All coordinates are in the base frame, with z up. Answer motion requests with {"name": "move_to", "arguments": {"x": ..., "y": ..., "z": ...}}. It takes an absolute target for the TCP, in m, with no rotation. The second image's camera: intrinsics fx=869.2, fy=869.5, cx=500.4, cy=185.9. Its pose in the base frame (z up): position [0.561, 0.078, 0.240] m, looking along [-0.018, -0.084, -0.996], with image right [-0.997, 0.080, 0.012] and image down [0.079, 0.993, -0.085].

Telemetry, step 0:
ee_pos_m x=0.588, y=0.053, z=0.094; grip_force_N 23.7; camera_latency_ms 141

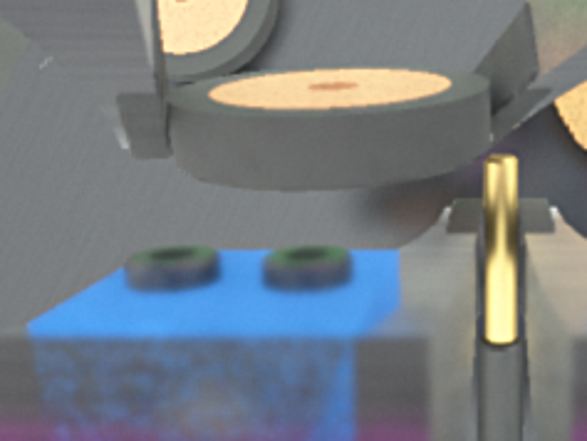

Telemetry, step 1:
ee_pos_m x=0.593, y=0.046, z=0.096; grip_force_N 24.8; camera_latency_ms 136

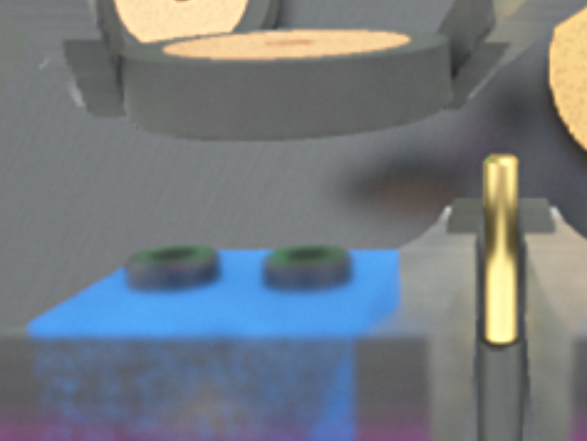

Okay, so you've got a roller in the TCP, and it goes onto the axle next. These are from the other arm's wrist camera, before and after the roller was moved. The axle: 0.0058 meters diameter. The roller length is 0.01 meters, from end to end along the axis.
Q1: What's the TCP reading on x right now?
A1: 0.593
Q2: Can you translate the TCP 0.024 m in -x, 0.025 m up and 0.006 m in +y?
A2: {"name": "move_to", "arguments": {"x": 0.569, "y": 0.052, "z": 0.121}}
